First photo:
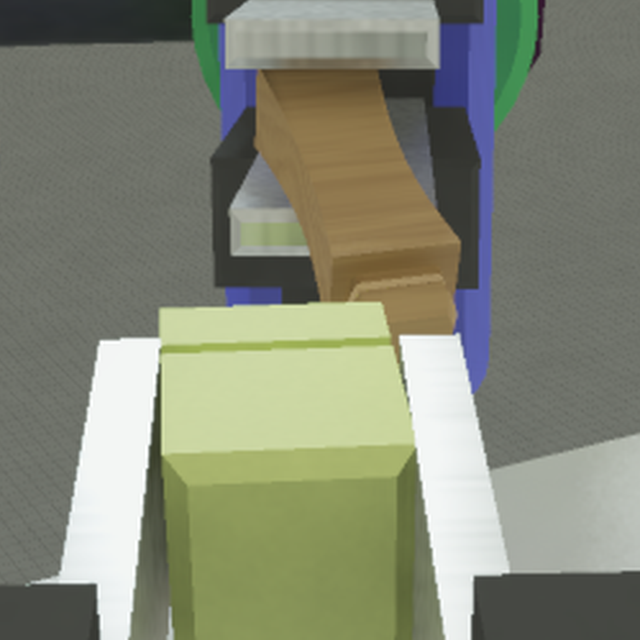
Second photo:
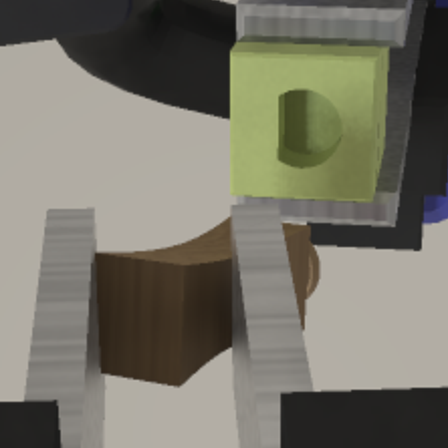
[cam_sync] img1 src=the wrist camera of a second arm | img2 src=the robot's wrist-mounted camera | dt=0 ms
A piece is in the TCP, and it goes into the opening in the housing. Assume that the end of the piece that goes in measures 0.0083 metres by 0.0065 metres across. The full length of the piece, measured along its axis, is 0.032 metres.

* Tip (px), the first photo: [412, 338]
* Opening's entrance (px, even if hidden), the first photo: [273, 402]
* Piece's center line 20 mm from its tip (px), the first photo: [348, 183]
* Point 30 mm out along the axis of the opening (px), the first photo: [254, 250]
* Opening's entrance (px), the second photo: [301, 129]
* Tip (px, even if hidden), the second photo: [289, 264]
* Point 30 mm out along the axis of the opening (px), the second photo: [265, 215]
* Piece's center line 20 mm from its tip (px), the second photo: [202, 296]
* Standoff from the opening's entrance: 10.8 mm
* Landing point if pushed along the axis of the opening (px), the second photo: [300, 231]
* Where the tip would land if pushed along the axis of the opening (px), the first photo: [429, 398]

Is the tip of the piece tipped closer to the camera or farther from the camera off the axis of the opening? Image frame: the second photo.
Farther

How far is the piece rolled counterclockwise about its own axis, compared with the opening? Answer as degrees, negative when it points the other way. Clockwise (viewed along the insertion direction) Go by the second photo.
0

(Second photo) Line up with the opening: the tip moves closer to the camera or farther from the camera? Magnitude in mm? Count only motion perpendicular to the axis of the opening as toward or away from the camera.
10.9 mm closer

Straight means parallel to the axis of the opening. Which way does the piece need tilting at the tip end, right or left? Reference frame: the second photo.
Left

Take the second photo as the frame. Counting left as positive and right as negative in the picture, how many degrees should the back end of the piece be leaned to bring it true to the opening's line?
-20°

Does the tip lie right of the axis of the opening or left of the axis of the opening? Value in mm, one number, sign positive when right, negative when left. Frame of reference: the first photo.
+11.3

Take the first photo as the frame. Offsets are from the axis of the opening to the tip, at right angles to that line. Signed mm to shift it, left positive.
11.3 mm
